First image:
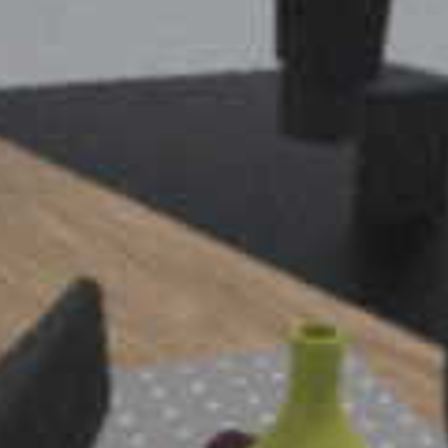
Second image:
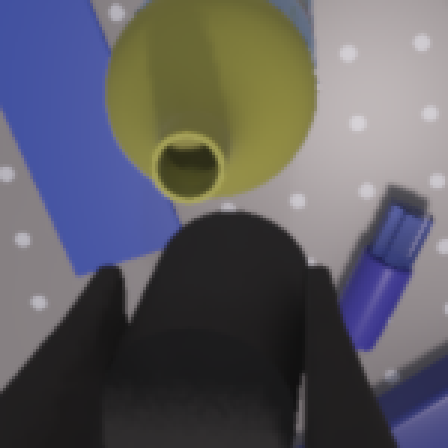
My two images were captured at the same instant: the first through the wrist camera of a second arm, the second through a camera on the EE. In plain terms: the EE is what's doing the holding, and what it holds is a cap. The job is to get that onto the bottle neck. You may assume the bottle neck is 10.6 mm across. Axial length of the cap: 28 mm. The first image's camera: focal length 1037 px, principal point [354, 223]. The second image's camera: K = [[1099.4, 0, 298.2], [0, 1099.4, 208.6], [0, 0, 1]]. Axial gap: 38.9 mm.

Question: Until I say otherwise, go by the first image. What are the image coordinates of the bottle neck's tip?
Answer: [318, 331]
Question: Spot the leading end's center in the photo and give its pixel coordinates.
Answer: [319, 132]
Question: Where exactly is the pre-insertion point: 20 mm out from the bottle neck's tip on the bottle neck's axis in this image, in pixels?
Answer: [324, 237]
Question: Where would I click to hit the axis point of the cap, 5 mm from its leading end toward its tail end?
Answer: [321, 108]
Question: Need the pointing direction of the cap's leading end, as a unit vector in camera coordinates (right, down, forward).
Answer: [-0.09, 0.93, 0.36]
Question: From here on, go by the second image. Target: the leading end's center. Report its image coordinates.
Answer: [234, 282]
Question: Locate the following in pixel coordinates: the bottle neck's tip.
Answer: [188, 168]
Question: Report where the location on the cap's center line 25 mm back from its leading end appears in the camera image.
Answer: [200, 402]
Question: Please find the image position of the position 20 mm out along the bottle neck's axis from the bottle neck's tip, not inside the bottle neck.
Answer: [172, 219]
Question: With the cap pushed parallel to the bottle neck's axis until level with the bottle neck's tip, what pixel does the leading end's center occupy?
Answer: [249, 169]
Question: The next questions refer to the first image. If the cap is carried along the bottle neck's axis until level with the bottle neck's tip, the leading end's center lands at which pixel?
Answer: [308, 315]
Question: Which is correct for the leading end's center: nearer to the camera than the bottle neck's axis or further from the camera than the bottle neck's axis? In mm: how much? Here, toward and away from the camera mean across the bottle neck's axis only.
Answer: further, 8.2 mm
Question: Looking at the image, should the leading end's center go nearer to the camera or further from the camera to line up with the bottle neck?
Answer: nearer
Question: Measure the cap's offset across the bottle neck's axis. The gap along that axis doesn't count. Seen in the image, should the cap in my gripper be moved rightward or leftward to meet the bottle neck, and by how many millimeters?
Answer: Rightward, 2.4 mm
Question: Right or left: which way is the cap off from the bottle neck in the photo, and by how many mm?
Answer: Left, 2.4 mm
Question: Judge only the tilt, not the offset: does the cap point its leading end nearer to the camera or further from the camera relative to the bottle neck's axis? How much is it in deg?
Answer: further, 3°
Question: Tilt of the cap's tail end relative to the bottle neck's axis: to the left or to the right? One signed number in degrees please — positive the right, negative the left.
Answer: 1
